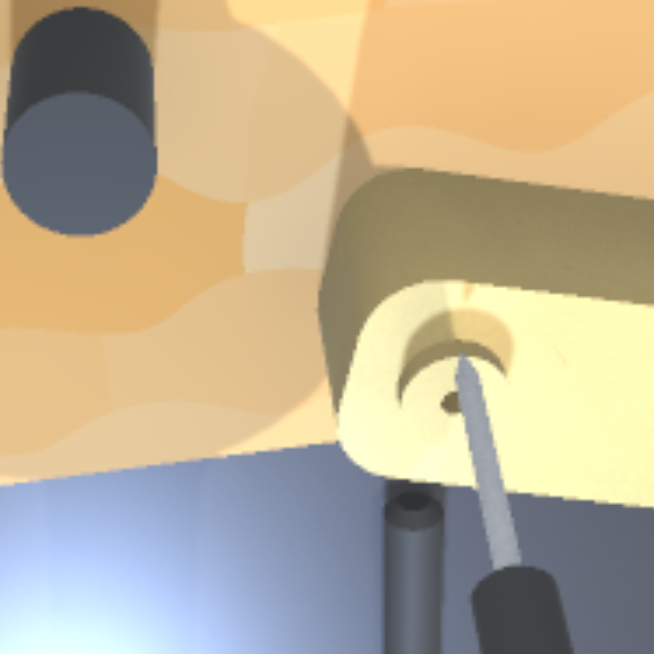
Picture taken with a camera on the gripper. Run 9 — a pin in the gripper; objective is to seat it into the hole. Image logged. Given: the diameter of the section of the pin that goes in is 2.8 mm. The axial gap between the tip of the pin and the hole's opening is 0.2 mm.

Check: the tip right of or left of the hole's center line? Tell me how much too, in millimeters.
Right, 2.1 mm
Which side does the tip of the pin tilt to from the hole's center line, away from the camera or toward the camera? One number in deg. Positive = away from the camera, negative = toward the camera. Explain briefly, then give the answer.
If it were straight, the pin would be seen about 35° from end-on
It's seen about 41° from end-on
Its tail end leans 41 - 35 = 6° away from the camera, so its tip points toward the camera
Answer: -6
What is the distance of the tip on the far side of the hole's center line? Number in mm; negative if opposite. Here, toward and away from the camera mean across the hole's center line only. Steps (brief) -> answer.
Tip at (462, 353), hole at (455, 402)
Gap along the axis ≈ 0.2 mm
Pushed straight in, it lands at (461, 352)
Its miss has a component of 46.3 px toward the camera
Scale that way ≈ 7.09 px/mm
Offset = 46.3 / 7.09 = 6.5 mm
Answer: -6.5
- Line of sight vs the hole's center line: 36 degrees
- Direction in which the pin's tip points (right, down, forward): [0.00, -0.74, 0.68]
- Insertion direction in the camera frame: [0.00, -0.66, 0.75]
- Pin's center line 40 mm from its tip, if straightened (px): (525, 583)
